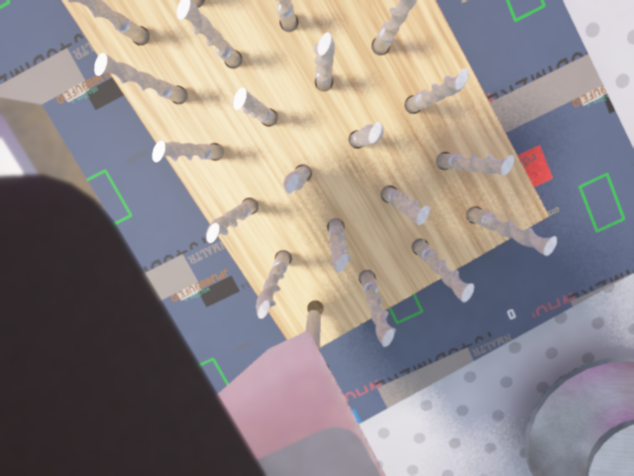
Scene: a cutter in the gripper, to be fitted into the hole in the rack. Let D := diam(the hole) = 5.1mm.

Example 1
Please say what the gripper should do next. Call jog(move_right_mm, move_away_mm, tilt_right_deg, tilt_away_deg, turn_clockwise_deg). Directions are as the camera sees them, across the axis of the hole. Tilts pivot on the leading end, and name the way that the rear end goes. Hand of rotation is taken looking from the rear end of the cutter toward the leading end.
jog(0.3, -0.3, 0, 0, 0)
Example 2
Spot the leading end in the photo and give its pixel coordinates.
x=313, y=316
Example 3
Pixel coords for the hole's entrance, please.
x=315, y=308
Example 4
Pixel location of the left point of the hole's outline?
x=306, y=307
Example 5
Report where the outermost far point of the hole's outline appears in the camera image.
x=314, y=316
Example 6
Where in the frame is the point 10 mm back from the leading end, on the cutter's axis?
x=313, y=330
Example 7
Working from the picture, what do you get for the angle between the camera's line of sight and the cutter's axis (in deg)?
21
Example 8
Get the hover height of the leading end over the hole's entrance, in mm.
6
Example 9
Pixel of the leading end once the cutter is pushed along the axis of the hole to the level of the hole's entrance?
x=314, y=309
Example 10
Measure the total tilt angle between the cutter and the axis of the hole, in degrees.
0
